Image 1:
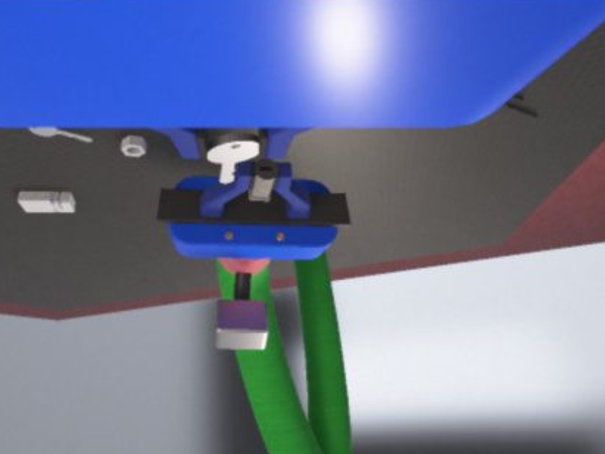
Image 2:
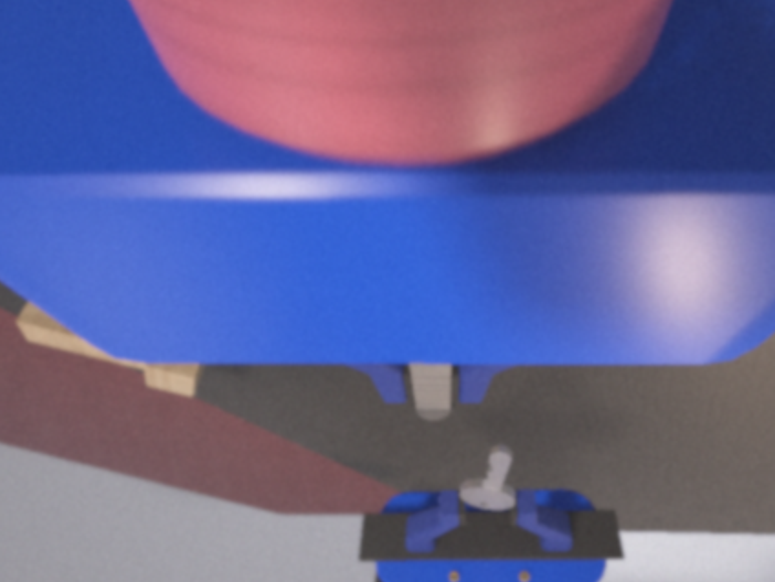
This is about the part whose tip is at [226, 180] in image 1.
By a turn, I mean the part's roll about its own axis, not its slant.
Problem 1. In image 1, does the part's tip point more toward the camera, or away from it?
away
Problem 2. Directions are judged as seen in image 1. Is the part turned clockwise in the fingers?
no
